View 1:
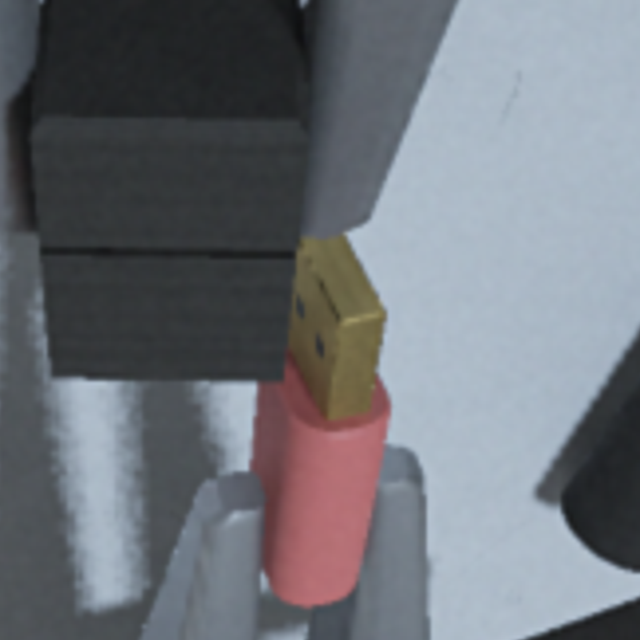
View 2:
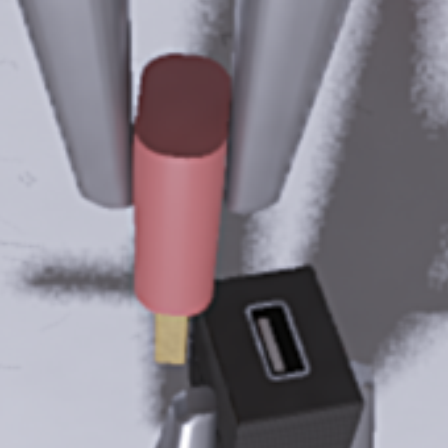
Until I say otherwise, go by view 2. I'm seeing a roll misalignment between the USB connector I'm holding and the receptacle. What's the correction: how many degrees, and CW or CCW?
18° CCW
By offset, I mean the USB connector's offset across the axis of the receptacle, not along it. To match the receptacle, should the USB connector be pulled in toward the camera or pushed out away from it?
Pushed out
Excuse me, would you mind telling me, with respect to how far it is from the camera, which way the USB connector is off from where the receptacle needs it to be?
Too near the camera
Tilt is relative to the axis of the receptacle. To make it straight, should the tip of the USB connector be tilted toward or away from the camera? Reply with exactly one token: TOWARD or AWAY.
TOWARD
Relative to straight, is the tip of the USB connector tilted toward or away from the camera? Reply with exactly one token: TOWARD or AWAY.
AWAY
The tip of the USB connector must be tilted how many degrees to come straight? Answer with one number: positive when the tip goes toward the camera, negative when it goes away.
+2°
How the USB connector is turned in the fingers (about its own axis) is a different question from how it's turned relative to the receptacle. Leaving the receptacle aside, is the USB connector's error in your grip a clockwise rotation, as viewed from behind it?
Yes
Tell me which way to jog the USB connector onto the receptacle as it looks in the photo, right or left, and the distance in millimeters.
Right, 15.1 millimeters
